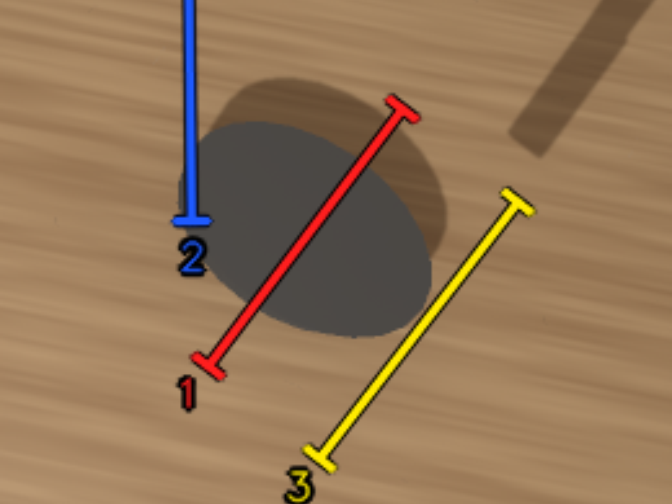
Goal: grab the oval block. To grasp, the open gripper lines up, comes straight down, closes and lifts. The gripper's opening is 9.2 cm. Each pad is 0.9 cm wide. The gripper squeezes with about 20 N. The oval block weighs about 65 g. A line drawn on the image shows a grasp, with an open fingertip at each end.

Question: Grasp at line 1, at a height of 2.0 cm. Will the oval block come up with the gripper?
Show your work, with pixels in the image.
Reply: Open fingertips: (208, 366) and (402, 109)
Way in: clear.
The fingers overlap it by 0.4 cm from their tips.
Width at the pads: 4.8 cm
Once gripped, the pads press on it head-on.
Weight: about 65 g
Center of mass: (297, 231), 0.2 cm horizontally from the middle of where it's gripped
The pads can hold that.
Answer: Yes
